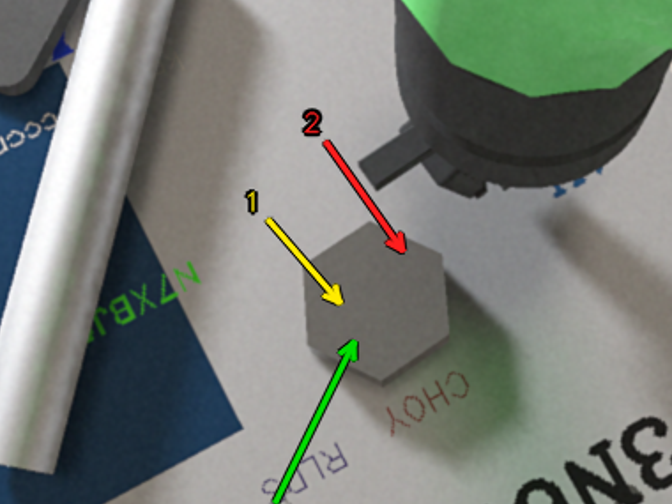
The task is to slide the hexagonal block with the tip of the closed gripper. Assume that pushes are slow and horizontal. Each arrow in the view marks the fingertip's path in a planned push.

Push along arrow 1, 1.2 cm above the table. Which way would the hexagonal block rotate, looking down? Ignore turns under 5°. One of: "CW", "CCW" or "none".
CCW
